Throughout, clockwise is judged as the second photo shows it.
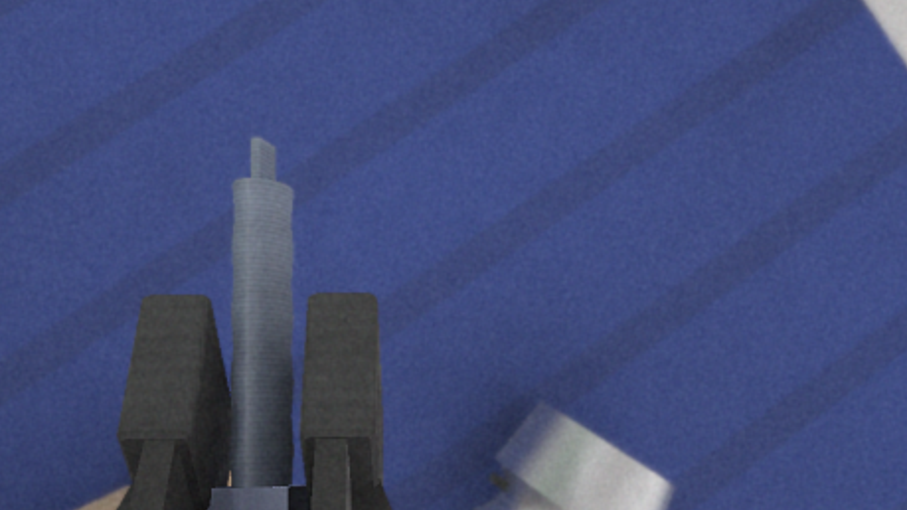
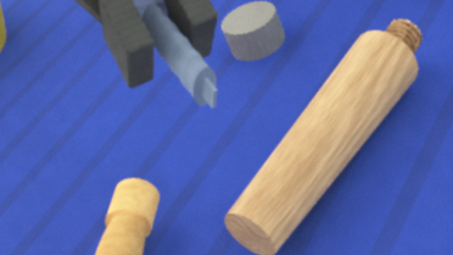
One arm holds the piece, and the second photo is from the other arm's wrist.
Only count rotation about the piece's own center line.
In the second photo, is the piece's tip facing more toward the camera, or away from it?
toward
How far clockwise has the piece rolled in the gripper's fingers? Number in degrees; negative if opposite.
14.3
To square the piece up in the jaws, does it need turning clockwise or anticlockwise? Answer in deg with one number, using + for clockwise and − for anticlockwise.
-14.3
